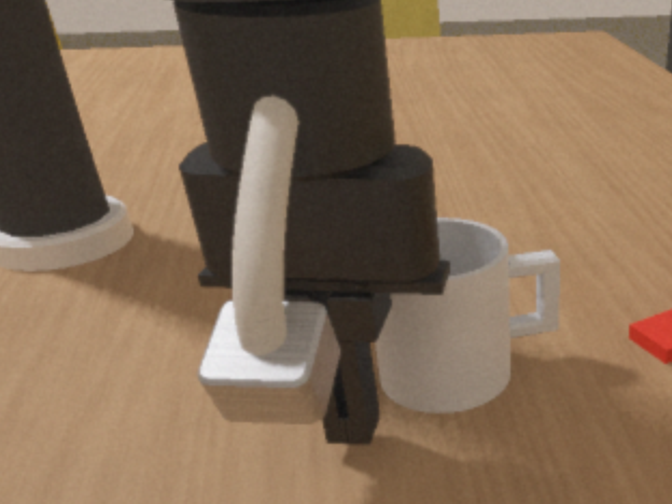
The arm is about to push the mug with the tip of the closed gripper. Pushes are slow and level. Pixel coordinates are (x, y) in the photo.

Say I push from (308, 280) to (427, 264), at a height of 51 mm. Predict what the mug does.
It slides, and turns clockwise by about 25° (seen from above).
